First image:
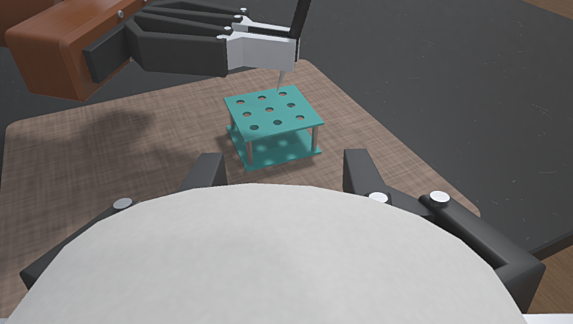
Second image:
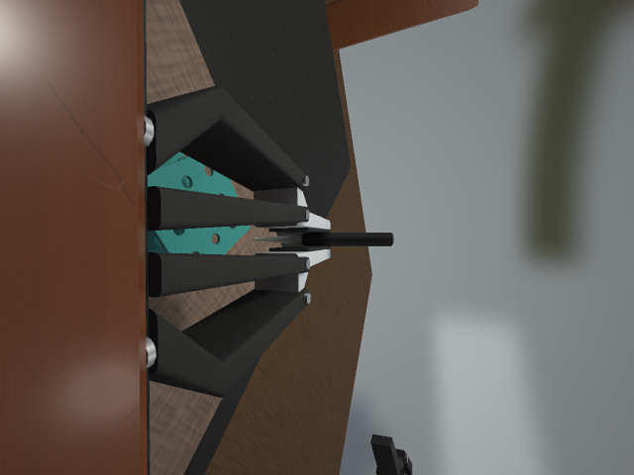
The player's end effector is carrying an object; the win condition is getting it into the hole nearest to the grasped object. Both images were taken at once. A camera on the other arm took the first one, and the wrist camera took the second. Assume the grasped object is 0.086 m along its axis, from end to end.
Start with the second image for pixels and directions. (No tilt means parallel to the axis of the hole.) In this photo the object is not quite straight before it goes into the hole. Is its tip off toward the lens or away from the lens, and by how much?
Toward the lens, 15°
